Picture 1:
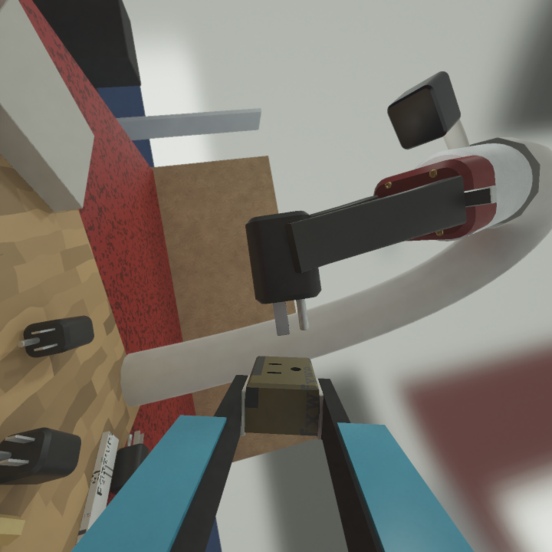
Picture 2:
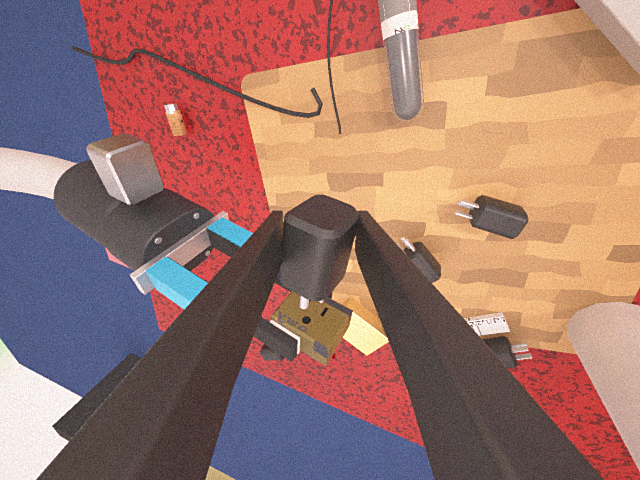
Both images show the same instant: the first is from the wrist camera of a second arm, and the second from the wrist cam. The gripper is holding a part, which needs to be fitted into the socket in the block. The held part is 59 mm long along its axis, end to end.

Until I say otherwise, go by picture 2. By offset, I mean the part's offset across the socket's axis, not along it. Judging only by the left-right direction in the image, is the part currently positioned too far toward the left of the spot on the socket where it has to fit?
Yes
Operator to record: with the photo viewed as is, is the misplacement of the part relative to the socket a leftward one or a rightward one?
Leftward
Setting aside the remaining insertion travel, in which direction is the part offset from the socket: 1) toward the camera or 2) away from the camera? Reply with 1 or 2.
1
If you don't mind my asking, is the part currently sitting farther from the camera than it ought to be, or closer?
closer
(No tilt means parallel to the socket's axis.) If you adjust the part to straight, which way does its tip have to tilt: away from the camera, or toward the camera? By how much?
Away from the camera, 8 degrees
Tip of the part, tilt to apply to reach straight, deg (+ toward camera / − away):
-8°
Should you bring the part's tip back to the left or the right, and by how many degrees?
The right, 5°
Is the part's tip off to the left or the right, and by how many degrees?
The left, 5°
